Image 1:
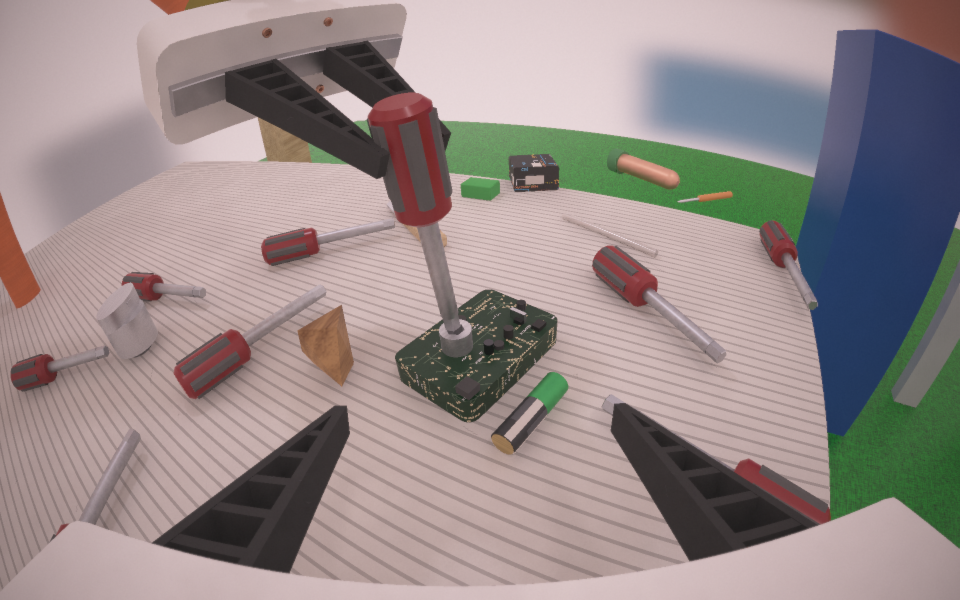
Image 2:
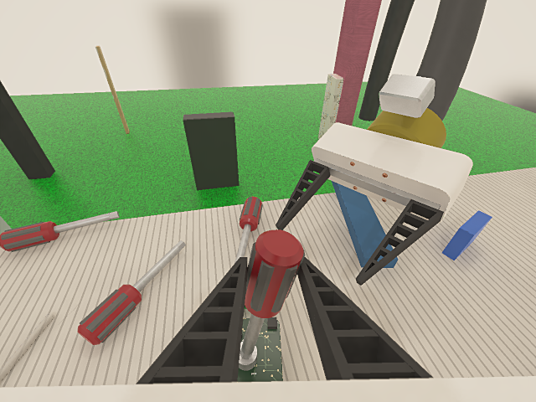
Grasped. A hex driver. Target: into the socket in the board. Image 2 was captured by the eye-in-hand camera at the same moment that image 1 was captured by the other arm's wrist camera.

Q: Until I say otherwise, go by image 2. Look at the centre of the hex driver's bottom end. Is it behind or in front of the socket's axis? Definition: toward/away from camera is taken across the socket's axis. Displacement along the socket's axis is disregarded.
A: in front
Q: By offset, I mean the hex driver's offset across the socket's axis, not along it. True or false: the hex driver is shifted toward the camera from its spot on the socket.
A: True
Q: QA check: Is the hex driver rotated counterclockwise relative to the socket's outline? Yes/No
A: No
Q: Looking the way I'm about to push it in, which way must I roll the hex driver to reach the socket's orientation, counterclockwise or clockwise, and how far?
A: Counterclockwise, 8°.
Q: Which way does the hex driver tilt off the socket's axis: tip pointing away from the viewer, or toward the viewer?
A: toward
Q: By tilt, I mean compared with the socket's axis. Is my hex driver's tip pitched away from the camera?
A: No.
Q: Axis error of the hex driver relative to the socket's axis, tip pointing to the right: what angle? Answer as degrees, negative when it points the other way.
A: -10
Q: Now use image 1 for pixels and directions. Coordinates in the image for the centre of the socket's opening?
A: (455, 329)
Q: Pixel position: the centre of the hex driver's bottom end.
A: (452, 325)
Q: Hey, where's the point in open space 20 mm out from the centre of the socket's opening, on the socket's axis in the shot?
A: (451, 298)
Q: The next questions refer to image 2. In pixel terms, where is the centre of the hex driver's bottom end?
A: (245, 353)
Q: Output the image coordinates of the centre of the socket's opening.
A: (246, 352)
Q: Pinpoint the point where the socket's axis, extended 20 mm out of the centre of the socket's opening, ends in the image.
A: (245, 341)
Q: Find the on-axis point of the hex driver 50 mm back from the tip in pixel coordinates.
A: (256, 320)
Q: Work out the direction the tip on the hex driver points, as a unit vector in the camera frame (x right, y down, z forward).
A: [-0.19, 0.80, 0.57]
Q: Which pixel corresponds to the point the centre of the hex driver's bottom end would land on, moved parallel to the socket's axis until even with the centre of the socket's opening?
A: (246, 354)
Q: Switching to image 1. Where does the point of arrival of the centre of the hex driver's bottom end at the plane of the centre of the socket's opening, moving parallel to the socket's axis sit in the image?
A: (452, 328)
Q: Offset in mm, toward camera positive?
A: -1 mm
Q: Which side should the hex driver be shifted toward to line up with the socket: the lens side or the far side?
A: the lens side
